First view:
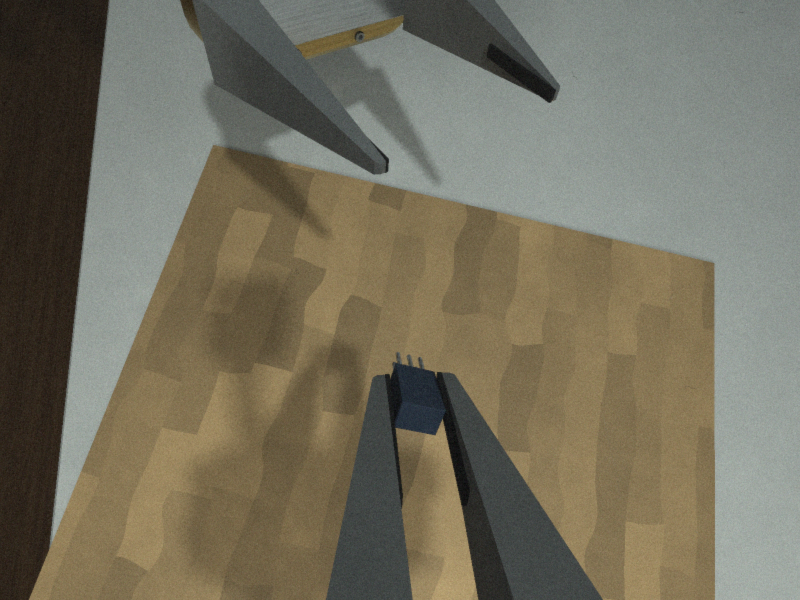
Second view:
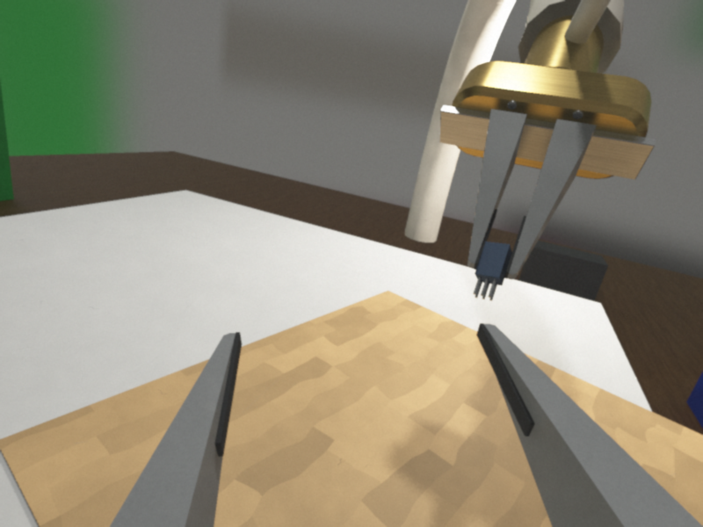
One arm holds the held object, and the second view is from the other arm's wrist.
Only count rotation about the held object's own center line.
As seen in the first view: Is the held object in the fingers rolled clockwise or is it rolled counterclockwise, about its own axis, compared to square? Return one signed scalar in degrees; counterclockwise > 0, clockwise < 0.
-16.7

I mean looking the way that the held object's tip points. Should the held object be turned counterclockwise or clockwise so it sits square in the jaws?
Counterclockwise

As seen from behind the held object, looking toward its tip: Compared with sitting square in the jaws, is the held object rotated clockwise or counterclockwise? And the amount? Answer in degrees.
16.7° clockwise
